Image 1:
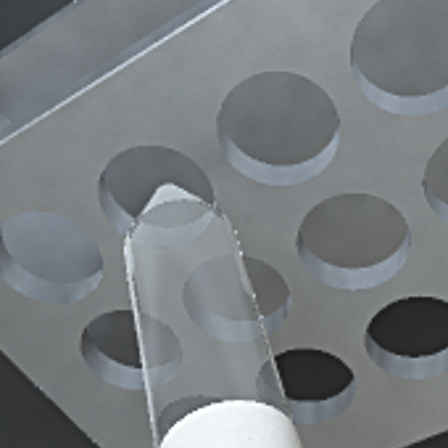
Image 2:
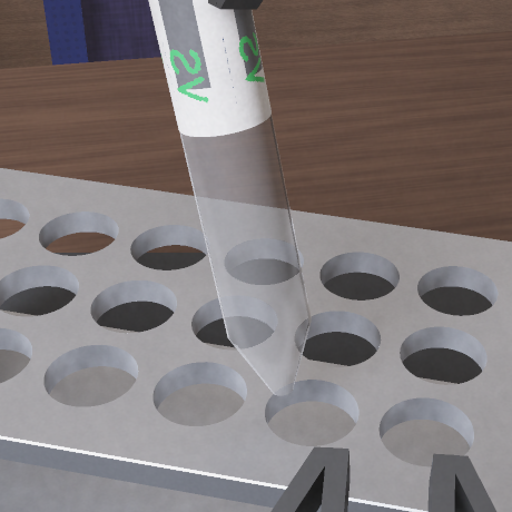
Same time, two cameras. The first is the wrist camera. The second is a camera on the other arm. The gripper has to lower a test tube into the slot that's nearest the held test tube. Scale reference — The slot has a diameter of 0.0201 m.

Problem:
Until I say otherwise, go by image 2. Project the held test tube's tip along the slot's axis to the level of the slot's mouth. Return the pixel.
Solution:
[283, 415]
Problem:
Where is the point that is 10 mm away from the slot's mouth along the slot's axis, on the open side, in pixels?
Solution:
[312, 376]
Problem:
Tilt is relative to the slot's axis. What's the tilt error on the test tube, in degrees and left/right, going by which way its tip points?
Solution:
10° right
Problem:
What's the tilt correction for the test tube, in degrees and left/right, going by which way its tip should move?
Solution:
10° left
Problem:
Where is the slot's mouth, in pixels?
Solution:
[311, 411]
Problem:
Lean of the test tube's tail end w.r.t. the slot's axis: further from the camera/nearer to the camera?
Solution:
Further
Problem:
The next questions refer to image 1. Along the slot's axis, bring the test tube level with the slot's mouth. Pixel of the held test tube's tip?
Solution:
[174, 172]
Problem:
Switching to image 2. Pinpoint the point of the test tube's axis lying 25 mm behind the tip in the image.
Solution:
[260, 284]
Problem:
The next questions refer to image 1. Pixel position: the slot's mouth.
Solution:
[156, 198]
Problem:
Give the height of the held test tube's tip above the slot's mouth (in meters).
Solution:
0.0073
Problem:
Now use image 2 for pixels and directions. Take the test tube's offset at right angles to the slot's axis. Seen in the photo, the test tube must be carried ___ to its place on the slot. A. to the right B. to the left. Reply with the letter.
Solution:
A
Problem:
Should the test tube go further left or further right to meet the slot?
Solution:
right
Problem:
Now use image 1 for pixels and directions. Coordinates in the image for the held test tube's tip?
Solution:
[168, 195]
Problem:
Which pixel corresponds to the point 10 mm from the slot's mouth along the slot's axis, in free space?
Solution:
[147, 231]
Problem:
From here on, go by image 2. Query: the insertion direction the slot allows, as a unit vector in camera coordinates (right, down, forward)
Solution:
[-0.05, 0.82, 0.58]
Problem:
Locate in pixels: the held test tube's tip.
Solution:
[282, 390]
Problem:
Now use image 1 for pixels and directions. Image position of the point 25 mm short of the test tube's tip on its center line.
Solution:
[189, 286]
